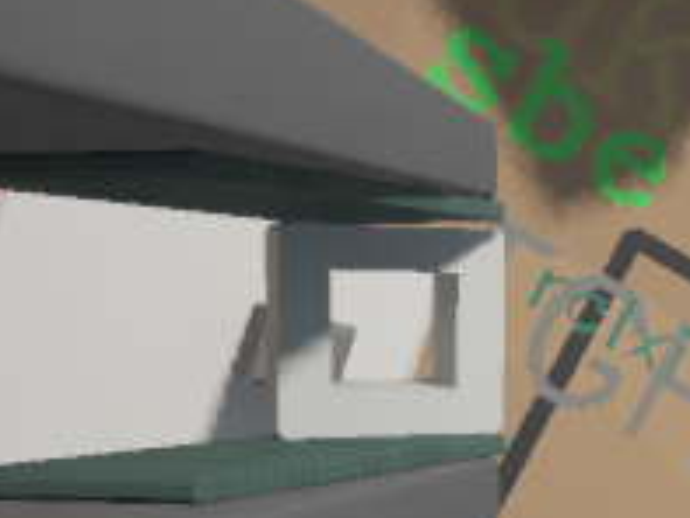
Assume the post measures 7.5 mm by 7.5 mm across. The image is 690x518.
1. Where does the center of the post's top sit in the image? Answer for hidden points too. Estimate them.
(304, 355)

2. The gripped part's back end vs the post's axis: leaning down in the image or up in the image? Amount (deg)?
2° down

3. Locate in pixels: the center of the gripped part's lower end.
(374, 324)

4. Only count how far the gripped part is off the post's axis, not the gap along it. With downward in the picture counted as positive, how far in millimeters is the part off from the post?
-3.3 mm

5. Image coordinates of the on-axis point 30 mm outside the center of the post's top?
(357, 370)

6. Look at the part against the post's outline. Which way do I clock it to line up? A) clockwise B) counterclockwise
A

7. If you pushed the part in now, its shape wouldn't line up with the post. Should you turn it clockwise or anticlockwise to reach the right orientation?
Turn it clockwise.

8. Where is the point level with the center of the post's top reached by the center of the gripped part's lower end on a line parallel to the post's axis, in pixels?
(325, 318)

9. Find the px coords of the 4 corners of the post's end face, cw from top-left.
(281, 316), (346, 333), (327, 393), (261, 376)

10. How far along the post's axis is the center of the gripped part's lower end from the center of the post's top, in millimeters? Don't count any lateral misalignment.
Can't tell exactly when looking along the axis: probably 20 to 36 mm. A side view would help.

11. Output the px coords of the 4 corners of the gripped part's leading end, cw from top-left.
(264, 222), (476, 229), (475, 418), (265, 424)

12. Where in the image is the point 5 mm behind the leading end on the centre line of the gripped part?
(384, 327)
